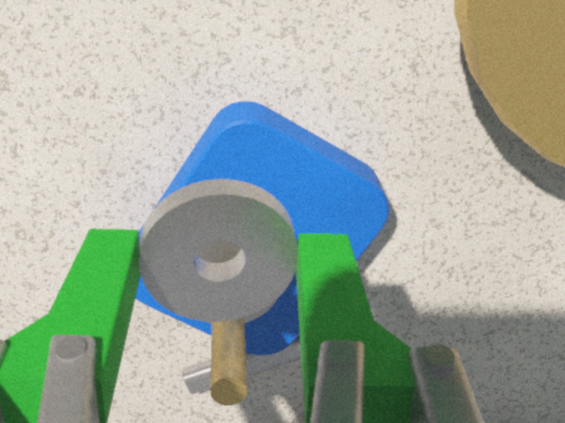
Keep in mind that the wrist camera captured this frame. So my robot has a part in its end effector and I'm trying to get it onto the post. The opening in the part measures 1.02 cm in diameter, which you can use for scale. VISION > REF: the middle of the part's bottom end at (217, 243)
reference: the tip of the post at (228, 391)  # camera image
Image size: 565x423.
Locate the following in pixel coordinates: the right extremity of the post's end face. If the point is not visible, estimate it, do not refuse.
(246, 391)
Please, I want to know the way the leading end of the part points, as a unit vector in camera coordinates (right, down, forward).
[-0.11, -0.45, 0.89]
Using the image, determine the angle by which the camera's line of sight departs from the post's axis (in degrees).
44
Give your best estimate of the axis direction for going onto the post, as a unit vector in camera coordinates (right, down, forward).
[-0.05, -0.38, 0.92]
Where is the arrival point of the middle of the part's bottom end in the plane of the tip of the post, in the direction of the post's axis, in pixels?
(218, 235)
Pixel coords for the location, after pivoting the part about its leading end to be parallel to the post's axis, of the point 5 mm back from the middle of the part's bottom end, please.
(217, 257)
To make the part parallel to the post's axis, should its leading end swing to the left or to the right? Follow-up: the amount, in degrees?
4° right
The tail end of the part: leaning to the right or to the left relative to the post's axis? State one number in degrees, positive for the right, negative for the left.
+4
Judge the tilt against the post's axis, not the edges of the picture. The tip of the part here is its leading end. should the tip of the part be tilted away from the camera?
yes
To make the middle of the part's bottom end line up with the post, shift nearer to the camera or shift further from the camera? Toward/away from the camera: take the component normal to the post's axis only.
further
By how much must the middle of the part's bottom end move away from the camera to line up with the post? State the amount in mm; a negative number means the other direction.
+42.0
